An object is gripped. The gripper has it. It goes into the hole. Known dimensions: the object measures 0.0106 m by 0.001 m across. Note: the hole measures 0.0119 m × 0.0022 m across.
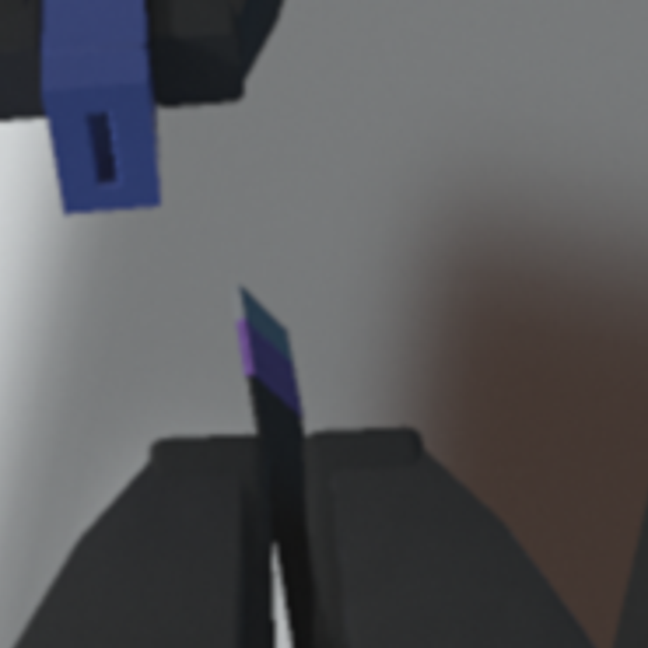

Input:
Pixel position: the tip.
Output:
(259, 308)
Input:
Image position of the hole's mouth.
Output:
(103, 151)
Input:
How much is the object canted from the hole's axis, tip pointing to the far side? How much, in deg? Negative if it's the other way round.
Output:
-2.0
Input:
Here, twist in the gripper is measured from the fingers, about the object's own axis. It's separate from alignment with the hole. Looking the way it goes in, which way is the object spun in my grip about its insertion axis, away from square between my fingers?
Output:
Counterclockwise
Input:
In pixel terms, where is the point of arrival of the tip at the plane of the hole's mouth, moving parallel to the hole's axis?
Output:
(242, 130)
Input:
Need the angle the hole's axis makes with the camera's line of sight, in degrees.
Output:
49.2°
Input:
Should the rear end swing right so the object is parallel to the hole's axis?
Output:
No
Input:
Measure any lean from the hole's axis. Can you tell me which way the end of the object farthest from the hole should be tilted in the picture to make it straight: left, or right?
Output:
Left
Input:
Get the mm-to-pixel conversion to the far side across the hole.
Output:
6.0
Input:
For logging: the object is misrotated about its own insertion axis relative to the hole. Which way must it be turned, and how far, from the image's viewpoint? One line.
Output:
clockwise 26.2 degrees
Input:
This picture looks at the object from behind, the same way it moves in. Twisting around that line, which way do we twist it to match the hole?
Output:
Clockwise.
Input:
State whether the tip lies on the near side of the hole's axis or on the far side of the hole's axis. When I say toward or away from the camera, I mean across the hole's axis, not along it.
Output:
Near side
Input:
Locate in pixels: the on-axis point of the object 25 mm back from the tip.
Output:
(301, 548)
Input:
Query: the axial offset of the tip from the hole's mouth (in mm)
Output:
23 mm
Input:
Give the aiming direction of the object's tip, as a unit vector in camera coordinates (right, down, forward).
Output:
[-0.14, -0.67, 0.73]
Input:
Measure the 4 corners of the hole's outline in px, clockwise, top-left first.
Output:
(88, 115), (108, 114), (118, 184), (99, 186)
